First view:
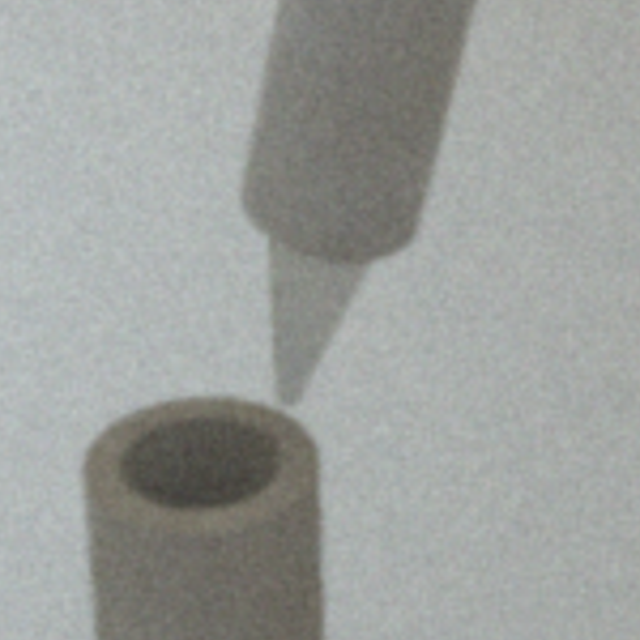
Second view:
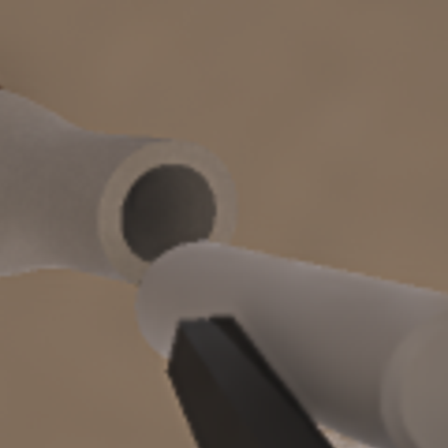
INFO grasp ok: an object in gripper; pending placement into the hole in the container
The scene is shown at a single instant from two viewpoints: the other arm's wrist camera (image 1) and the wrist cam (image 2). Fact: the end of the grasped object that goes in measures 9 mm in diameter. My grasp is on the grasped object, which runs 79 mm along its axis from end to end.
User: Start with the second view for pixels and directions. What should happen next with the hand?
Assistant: Tilt the object's back end 14 degrees away from the viewer, pivoting on its tip. Move the object 8.7 mm toward the top of the picture and 1.6 mm away from the viewer. Then slide it straight in.
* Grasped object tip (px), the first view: [286, 399]
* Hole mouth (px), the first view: [201, 461]
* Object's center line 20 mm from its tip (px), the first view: [333, 191]
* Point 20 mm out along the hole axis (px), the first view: [188, 228]
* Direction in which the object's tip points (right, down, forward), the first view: [-0.17, 0.84, 0.51]
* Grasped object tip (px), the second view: [144, 285]
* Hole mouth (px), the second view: [168, 215]
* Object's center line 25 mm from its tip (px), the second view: [220, 310]
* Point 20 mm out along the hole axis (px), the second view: [272, 231]
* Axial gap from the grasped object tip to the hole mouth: 1.5 mm
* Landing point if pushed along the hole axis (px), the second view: [138, 283]
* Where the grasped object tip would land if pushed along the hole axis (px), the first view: [287, 415]
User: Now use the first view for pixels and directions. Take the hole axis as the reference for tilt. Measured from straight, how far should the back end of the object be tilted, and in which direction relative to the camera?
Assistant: 8°, away from the camera
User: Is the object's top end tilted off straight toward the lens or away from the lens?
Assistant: Toward the lens, 8 degrees.
